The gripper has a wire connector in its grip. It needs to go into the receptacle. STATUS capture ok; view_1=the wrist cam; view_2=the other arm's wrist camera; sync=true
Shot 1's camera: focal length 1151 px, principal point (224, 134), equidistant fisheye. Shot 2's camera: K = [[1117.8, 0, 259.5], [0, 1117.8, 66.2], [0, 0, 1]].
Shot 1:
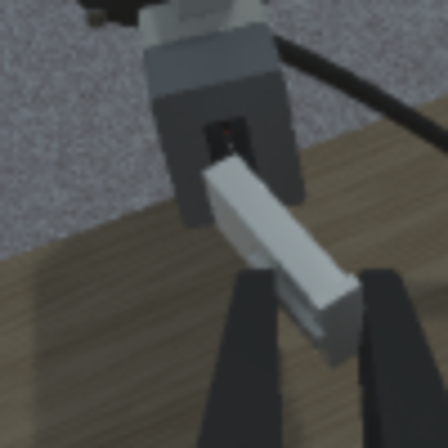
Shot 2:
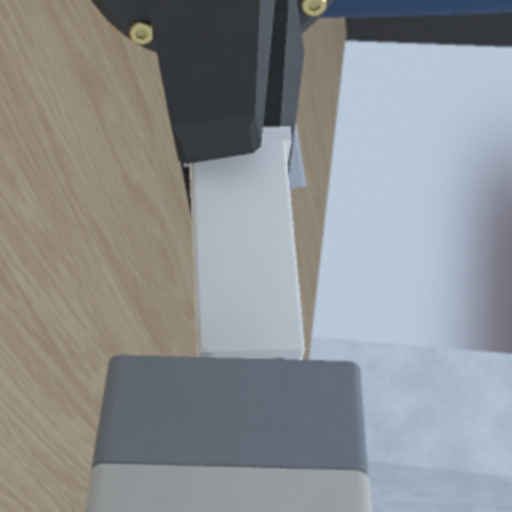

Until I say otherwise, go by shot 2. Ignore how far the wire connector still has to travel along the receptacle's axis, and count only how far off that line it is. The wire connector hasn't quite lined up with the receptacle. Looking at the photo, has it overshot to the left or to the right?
It has overshot to the right.
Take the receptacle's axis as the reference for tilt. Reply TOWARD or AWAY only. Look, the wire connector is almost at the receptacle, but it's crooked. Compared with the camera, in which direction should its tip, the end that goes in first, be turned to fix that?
TOWARD
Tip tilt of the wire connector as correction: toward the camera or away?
As correction, the tip should be tilted 22° toward the camera.
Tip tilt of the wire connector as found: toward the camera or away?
As found, the tip is tilted 22° away from the camera.
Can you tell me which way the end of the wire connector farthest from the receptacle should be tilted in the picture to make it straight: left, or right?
Right
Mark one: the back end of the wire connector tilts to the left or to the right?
left
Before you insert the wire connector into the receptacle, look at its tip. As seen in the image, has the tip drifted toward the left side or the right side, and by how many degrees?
The right side, 6 degrees
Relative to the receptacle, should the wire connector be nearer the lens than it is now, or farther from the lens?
Nearer
